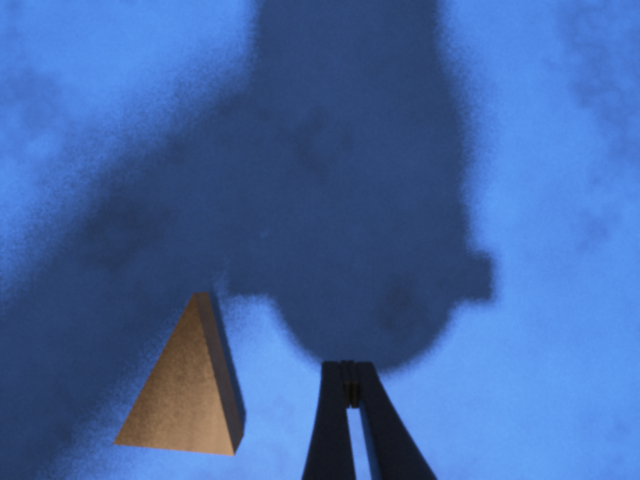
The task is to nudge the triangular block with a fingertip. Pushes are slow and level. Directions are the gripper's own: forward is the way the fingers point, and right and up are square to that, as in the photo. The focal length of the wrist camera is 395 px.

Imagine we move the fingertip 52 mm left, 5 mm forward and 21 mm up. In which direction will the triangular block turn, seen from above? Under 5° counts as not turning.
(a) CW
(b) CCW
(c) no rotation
b

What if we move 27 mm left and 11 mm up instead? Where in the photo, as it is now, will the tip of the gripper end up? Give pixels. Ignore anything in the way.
(264, 338)

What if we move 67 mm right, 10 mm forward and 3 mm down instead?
(537, 369)

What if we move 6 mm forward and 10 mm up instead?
(346, 335)
